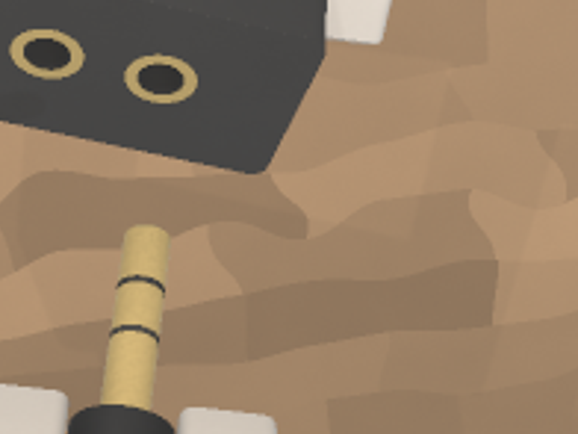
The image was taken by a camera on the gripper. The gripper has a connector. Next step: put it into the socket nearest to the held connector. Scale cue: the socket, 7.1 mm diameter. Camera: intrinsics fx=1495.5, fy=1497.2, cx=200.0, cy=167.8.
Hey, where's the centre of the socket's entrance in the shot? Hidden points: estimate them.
(160, 79)
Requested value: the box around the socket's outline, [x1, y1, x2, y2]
[137, 63, 184, 94]
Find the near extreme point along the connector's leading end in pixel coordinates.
(149, 223)
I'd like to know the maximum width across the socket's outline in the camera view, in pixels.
48
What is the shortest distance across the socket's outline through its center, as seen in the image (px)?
31
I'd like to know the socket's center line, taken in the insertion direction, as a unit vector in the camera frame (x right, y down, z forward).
[0.06, -0.79, 0.61]
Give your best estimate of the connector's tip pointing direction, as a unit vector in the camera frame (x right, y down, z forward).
[0.09, -0.78, 0.62]
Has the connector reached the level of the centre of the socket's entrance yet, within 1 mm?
No
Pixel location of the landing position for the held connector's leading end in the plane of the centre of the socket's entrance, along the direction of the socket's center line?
(164, 69)
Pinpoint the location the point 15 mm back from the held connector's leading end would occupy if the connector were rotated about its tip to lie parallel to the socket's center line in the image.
(138, 328)
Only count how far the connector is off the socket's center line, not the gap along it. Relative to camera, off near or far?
Near
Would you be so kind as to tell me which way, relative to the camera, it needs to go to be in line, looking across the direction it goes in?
Away from the camera
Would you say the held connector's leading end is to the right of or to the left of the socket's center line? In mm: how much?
0.4 mm right
